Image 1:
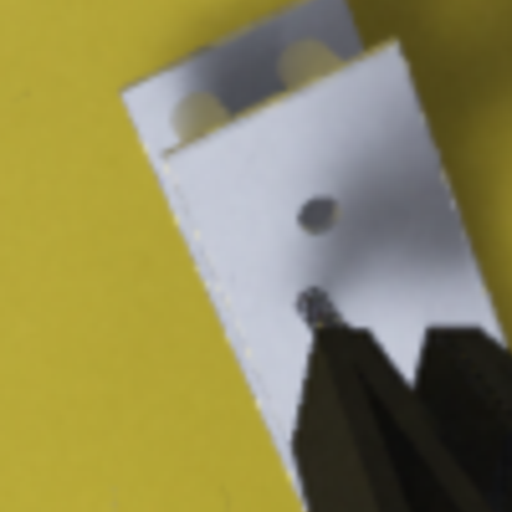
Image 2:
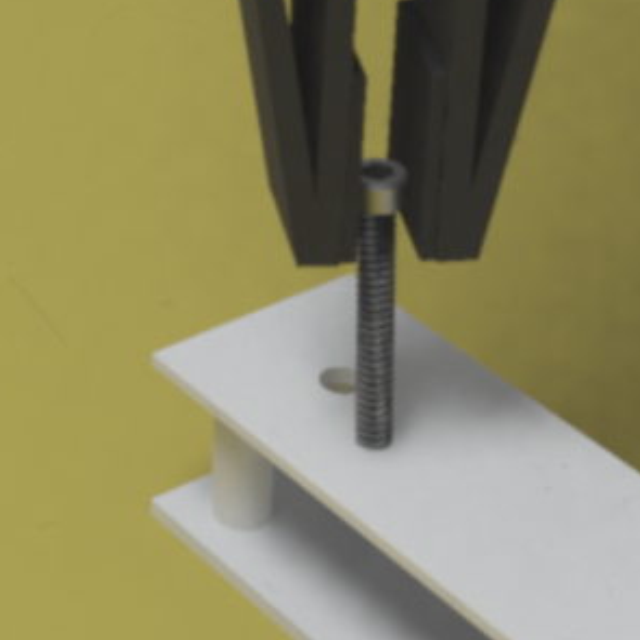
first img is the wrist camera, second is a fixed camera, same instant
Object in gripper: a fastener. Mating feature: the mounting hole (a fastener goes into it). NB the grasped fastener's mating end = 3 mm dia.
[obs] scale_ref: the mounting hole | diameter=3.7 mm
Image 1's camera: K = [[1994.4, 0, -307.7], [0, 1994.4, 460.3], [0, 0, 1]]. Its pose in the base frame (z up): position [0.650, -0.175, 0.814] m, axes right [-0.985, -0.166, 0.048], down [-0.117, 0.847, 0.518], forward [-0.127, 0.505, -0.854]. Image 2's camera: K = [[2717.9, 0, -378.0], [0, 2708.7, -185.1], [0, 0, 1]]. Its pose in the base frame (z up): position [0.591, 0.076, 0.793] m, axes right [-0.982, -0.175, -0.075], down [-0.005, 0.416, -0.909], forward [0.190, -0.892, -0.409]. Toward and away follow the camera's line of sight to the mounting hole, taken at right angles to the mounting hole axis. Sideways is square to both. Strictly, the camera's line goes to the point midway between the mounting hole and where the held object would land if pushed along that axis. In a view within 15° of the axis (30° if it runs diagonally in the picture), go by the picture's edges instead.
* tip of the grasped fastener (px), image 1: x=310, y=301
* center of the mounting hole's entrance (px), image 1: x=318, y=215
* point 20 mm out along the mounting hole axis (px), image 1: x=398, y=319
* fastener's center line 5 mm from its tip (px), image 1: x=327, y=325
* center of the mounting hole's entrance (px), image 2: x=341, y=380
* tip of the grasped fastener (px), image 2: x=373, y=441
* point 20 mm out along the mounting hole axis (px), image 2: x=350, y=172
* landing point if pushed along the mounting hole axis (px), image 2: x=373, y=443
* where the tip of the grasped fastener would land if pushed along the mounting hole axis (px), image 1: x=309, y=300
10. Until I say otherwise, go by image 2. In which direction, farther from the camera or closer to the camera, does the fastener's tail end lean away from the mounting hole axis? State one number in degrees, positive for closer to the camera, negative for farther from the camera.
-1
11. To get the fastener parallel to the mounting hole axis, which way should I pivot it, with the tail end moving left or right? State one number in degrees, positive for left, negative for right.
-1
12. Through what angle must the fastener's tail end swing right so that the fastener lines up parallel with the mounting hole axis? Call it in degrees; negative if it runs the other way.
1
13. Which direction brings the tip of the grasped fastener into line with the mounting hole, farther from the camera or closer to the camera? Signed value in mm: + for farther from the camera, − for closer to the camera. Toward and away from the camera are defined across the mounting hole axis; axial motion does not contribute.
8.0
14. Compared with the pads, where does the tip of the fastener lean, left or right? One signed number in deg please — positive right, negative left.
2
